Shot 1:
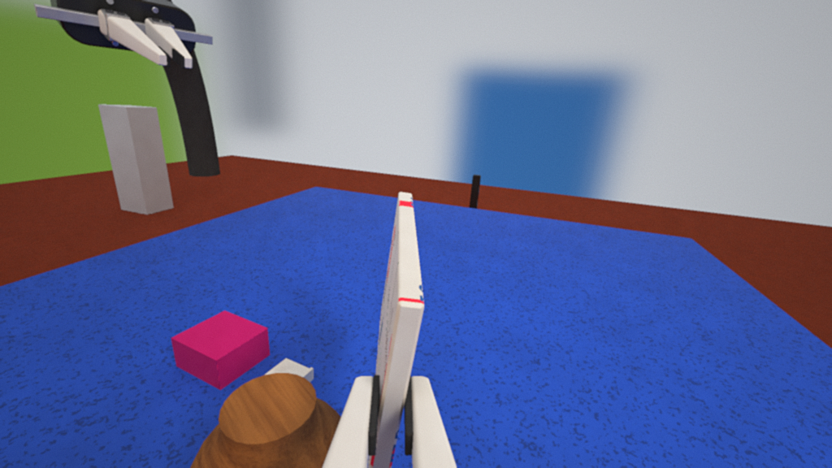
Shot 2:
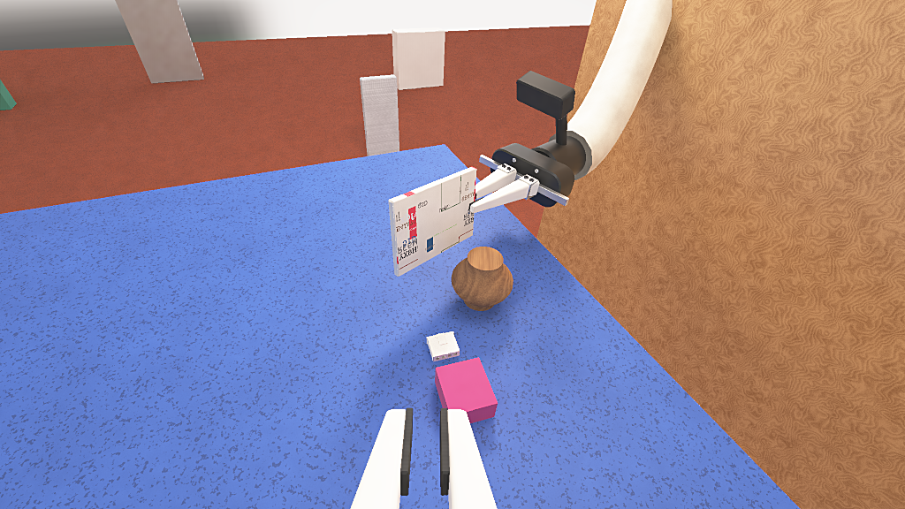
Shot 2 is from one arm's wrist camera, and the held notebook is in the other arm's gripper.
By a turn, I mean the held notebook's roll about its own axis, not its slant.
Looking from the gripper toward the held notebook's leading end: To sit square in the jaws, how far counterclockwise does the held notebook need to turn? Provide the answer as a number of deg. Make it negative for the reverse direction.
7
